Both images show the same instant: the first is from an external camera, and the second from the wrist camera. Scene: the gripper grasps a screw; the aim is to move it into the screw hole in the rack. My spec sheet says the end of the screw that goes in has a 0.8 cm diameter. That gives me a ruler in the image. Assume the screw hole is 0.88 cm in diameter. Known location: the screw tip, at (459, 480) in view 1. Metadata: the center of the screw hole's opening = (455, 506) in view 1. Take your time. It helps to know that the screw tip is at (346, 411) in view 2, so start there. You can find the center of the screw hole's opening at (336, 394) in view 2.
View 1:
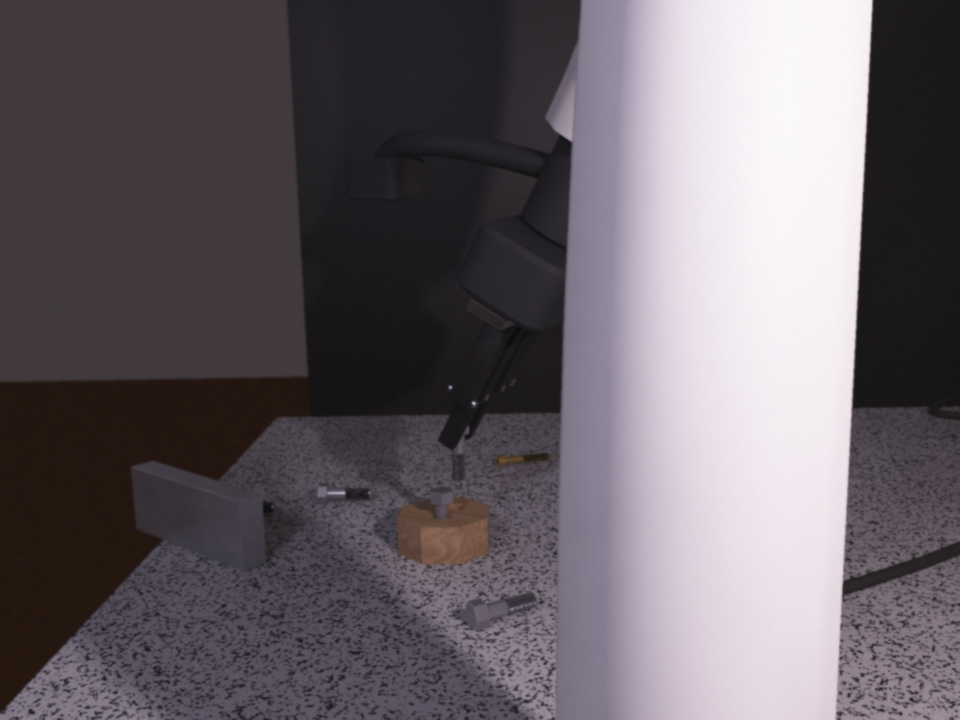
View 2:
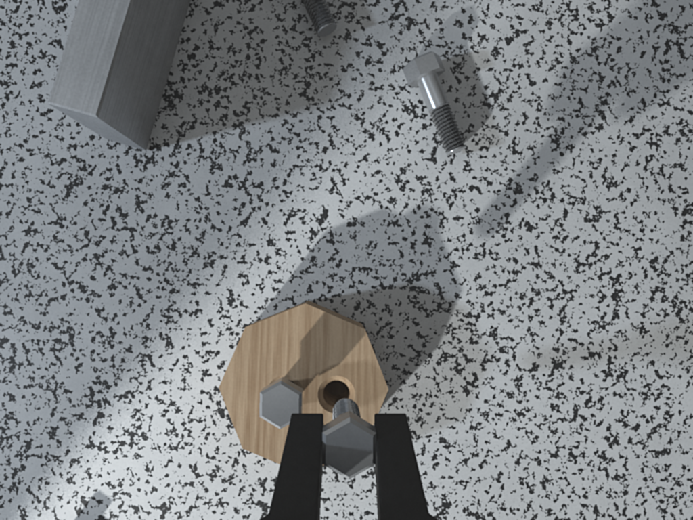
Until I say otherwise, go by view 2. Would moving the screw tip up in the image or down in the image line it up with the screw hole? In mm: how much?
Up, 2 mm
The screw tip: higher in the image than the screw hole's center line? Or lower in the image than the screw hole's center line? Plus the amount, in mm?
Lower, 2 mm
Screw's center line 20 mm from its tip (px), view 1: (458, 446)
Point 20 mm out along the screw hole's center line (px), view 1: (454, 473)
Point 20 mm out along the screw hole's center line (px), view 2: (336, 409)
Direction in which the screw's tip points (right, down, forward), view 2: [-0.03, 0.03, 1.00]
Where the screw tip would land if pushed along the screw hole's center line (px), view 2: (344, 399)
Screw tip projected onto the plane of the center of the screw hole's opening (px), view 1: (459, 505)
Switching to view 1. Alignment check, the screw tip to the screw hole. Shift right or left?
Left
